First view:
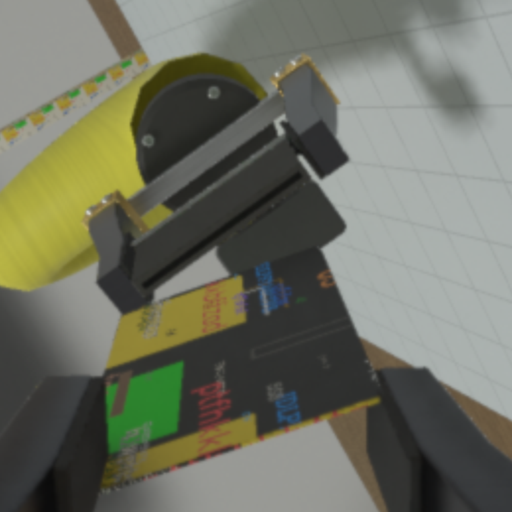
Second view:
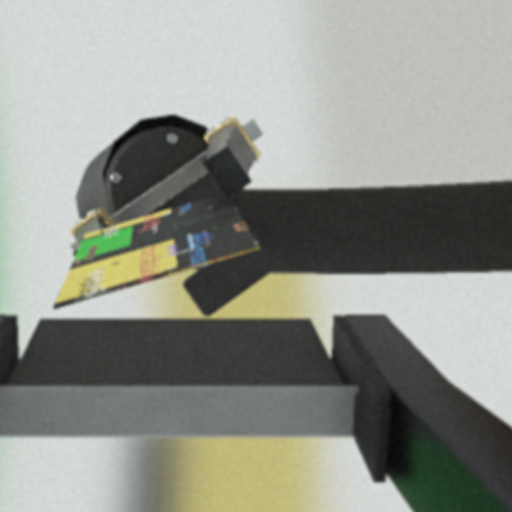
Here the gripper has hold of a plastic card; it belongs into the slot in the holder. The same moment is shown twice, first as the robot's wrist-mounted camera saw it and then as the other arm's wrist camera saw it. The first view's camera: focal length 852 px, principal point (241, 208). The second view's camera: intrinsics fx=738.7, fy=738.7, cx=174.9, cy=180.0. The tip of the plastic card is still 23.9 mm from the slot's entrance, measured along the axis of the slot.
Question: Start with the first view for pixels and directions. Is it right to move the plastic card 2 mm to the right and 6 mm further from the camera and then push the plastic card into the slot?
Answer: Not yet. That move goes the wrong way. Swing the plastic card's back end 2 deg to the right, pivoting on its leading end. Twist it 16 deg anticlockwise, as seen from its back end. Shift the plastic card 2 mm to the right and 6 mm nearer to the camera. Then guide it straight in.

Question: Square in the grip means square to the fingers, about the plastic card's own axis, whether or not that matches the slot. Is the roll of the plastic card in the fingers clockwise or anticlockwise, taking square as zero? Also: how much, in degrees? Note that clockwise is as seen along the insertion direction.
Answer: 18 deg anticlockwise
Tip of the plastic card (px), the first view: (220, 280)
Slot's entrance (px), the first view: (221, 230)
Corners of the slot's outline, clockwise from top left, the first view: (141, 283), (298, 171), (302, 177), (145, 289)
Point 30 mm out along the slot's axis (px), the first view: (227, 264)
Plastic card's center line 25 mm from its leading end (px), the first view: (221, 314)
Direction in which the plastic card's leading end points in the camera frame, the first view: [-0.03, -0.24, 0.97]
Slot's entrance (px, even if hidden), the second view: (175, 330)
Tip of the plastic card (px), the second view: (156, 278)
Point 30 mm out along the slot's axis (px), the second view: (175, 286)
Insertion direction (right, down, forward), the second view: [0.00, 0.18, -0.98]
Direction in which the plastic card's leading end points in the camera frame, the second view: [0.03, 0.14, -0.99]
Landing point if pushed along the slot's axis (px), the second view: (153, 311)
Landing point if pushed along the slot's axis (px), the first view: (216, 252)
